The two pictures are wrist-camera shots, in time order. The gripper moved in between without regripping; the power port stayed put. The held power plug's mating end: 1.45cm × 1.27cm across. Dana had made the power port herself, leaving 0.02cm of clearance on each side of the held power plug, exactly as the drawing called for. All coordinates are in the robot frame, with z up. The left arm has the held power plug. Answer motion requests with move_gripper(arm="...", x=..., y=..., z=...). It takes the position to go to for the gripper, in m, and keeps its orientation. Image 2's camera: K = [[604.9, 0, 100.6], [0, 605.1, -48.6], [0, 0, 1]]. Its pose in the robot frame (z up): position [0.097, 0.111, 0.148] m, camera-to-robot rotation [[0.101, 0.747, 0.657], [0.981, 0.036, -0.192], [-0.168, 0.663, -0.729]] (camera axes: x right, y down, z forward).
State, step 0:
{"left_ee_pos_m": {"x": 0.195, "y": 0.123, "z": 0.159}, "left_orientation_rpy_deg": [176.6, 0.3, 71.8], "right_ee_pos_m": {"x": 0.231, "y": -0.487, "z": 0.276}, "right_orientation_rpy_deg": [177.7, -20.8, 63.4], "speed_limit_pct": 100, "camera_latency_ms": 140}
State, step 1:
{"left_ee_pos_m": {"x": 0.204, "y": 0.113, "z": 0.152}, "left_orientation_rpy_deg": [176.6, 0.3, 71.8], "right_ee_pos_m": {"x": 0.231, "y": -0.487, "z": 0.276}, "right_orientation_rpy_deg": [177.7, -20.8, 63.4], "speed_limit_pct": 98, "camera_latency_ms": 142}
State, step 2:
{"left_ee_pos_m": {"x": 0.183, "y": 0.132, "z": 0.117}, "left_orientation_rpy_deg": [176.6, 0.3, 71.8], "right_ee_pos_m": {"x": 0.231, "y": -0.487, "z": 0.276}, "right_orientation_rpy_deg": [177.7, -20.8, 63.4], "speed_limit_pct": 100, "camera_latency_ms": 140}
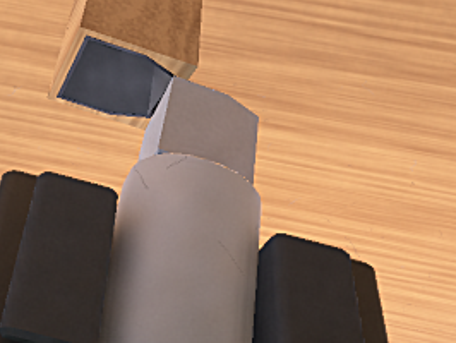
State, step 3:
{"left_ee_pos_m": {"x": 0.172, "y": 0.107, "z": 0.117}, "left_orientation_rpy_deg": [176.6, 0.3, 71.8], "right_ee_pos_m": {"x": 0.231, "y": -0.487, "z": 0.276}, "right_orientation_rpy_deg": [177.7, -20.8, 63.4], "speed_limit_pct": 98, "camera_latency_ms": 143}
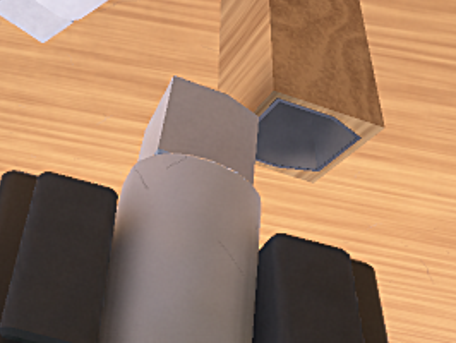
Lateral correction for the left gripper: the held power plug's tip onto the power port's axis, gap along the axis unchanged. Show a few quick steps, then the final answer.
Now at {"x": 0.172, "y": 0.107, "z": 0.117}
Move by {"x": 0.007, "y": 0.013, "z": 0.000}
x: 0.172 + 0.007 = 0.179
y: 0.107 + 0.013 = 0.120
z: 0.117 + 0.000 = 0.117
Answer: move_gripper(arm="left", x=0.179, y=0.120, z=0.117)
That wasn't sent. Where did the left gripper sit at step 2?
{"x": 0.183, "y": 0.132, "z": 0.117}
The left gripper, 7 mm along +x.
move_gripper(arm="left", x=0.179, y=0.107, z=0.117)
